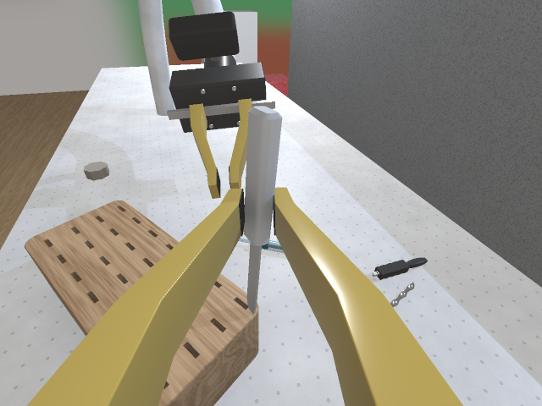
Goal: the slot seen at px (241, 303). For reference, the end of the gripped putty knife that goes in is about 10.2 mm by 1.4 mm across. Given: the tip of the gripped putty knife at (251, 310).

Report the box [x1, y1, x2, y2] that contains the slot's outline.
[233, 296, 249, 309]
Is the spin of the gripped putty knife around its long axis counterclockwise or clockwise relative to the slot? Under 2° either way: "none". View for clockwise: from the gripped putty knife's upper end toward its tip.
clockwise
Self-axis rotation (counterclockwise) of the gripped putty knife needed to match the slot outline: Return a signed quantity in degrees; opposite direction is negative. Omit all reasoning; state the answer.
+17
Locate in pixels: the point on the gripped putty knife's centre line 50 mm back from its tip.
(255, 254)
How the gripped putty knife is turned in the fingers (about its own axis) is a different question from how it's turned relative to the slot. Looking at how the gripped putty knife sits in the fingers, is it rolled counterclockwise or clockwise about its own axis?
counterclockwise
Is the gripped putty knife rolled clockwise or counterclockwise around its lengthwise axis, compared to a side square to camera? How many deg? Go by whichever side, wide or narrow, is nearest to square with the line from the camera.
counterclockwise, 33°
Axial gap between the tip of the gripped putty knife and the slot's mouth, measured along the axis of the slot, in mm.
0 mm
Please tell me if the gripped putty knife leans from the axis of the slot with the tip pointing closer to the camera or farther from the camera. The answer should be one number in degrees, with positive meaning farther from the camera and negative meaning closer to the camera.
-5
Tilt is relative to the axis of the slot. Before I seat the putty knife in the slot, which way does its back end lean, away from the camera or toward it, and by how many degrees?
Away from the camera, by 5 degrees.
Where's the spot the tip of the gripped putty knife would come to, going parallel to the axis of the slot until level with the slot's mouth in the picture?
(251, 311)
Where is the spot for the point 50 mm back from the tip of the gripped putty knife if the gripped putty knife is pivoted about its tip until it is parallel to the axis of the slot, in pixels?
(249, 259)
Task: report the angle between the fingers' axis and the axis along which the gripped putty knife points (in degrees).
82°
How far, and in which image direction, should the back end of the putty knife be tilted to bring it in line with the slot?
4° to the left
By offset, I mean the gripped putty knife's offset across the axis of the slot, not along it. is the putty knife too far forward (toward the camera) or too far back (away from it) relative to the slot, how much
too far forward, 7 mm
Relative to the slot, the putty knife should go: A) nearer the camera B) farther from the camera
B
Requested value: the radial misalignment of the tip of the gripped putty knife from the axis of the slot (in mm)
9 mm
